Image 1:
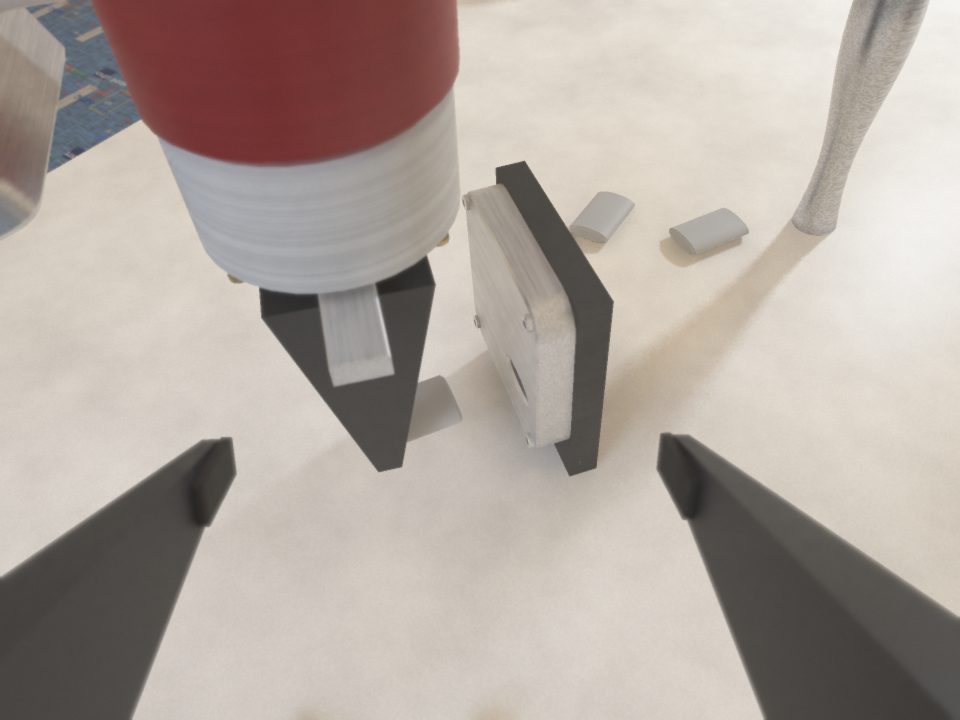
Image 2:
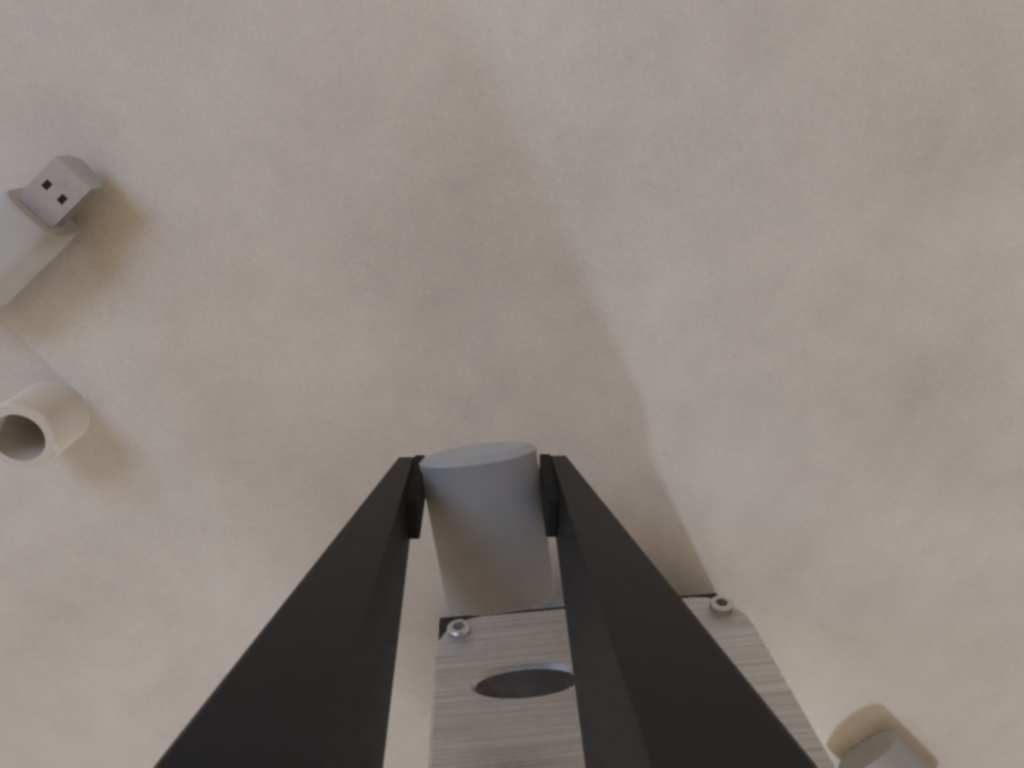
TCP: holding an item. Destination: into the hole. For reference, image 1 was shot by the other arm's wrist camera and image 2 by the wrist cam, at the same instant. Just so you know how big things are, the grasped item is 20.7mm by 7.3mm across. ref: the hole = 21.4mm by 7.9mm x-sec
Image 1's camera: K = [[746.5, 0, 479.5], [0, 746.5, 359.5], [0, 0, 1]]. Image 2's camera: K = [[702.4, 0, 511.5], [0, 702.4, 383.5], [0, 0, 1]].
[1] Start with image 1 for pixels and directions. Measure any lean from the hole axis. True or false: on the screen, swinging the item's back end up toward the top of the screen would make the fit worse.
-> False
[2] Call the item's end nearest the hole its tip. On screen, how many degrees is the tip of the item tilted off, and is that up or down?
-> 4°, up
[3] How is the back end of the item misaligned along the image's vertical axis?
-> Tilted down
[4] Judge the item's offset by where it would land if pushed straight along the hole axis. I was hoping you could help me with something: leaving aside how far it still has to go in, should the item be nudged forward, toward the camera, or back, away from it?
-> back
